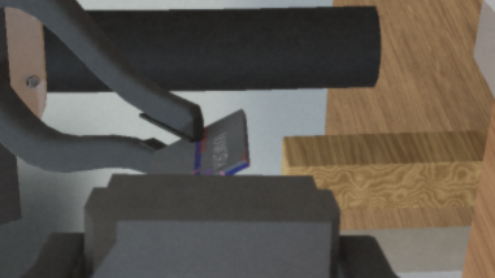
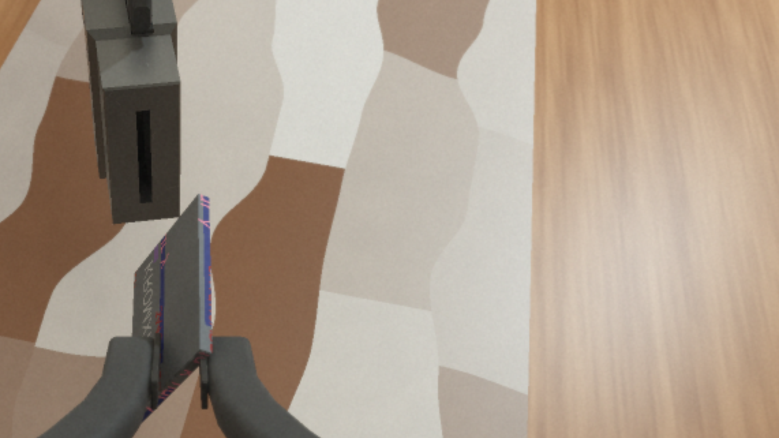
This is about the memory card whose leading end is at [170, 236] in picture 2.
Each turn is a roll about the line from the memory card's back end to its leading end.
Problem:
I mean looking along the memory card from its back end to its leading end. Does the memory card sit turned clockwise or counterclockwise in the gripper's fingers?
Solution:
clockwise
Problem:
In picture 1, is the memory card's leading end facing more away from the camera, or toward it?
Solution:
toward
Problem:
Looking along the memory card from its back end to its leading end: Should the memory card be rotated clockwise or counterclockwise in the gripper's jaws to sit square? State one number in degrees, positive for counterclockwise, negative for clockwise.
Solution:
28.4
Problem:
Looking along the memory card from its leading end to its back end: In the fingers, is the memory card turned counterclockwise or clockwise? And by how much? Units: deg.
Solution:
counterclockwise, 28.4°
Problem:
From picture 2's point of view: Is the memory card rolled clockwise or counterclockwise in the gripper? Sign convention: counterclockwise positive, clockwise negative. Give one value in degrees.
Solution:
-28.4
